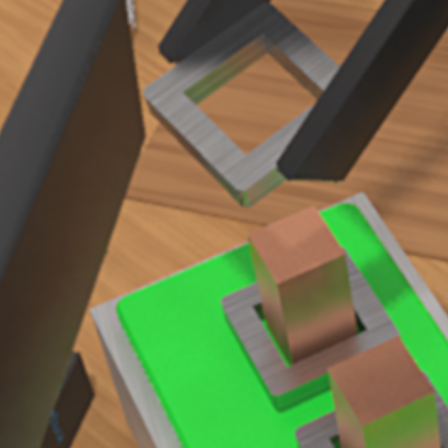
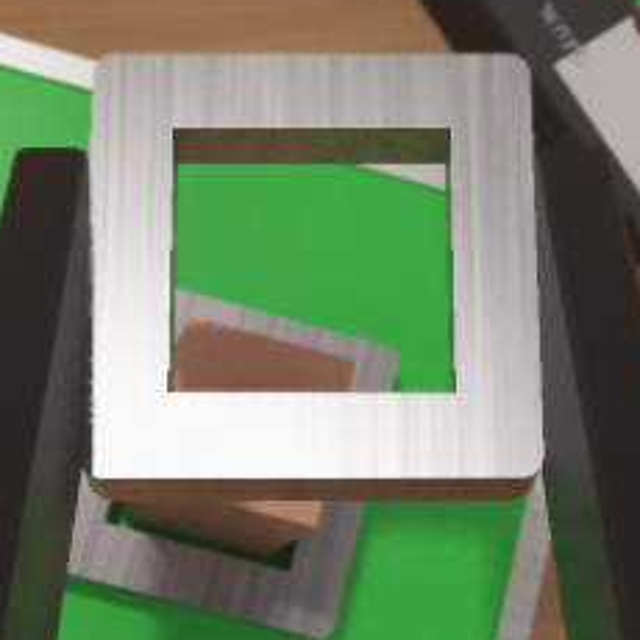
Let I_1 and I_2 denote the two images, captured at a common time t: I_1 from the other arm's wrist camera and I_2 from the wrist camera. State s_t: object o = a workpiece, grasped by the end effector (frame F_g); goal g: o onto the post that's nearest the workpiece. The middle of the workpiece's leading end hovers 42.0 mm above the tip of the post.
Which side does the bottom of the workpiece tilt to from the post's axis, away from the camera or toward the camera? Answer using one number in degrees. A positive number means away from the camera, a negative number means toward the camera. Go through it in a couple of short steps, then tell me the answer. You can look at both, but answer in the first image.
Bottom at (259, 112)
10 mm back along its center line: (251, 82)
If it were straight, that would be at (252, 73)
The difference has a component of 7.6 px toward the camera
At about 3.8 px/mm, that's 7.6 / 3.8 = 2.0 mm
Its tail end leans asin(2.0 / 10) = 12° that way, so its bottom points away from the camera
Answer: 12
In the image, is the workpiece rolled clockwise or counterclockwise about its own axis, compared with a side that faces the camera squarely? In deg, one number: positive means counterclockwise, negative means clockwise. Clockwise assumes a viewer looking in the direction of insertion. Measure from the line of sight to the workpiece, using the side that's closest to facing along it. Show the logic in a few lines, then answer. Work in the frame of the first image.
Across its bottom, its midline runs from (195, 160) to (321, 65)
Square to the camera, that would run from (180, 133) to (338, 91)
So it's rolled about 26° counterclockwise
Answer: 26
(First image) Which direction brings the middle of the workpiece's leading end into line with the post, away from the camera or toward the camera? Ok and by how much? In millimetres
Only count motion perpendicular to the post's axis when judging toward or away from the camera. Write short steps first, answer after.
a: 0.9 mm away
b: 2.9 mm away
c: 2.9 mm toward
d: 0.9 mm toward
Bottom at (259, 112), post at (296, 243)
Gap along the axis ≈ 42.0 mm
Pushed straight on, it lands at (287, 256)
Its miss has a component of 10.7 px toward the camera
Scale that way ≈ 3.74 px/mm
Offset = 10.7 / 3.74 = 2.9 mm
Answer: b
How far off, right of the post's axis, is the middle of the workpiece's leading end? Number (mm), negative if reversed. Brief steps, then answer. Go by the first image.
Bottom at (259, 112), post at (296, 243)
Gap along the axis ≈ 42.0 mm
Pushed straight on, it lands at (287, 256)
Its miss has a component of 10.9 px left
Scale that way ≈ 4.96 px/mm
Offset = 10.9 / 4.96 = 2.2 mm
Answer: -2.2
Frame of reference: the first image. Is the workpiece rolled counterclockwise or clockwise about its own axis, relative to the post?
counterclockwise
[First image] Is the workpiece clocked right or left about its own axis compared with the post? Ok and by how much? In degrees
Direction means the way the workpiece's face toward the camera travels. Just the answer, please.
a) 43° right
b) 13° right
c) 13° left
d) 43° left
b
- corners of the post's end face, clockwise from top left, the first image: (247, 234), (314, 205), (345, 253), (277, 284)
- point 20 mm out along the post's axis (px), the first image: (284, 178)
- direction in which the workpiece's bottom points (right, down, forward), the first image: [0.01, 0.56, 0.83]
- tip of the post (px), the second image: (253, 420)
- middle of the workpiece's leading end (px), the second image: (311, 290)
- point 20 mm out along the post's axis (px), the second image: (285, 386)
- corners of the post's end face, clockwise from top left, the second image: (191, 315), (356, 360), (315, 527), (147, 482)
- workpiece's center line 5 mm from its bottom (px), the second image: (311, 265)
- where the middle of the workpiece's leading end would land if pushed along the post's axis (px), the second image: (238, 382)
